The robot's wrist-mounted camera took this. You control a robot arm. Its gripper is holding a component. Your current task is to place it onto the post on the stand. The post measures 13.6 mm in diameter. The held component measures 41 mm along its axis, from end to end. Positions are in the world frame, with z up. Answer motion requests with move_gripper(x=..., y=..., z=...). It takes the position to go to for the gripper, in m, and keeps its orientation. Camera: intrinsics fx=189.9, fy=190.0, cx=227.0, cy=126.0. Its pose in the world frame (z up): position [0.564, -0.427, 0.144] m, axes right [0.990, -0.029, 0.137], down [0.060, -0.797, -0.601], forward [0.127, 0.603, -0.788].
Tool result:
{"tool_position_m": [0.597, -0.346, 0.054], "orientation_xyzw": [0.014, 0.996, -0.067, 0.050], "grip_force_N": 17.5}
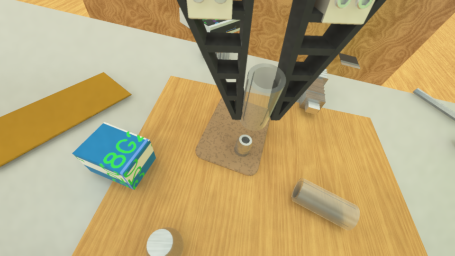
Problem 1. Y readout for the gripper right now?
-0.346 m
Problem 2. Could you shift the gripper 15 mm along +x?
move_gripper(x=0.612, y=-0.346, z=0.054)
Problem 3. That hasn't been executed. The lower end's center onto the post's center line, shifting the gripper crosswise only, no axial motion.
move_gripper(x=0.598, y=-0.344, z=0.054)
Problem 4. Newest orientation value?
[0.014, 0.996, -0.067, 0.050]
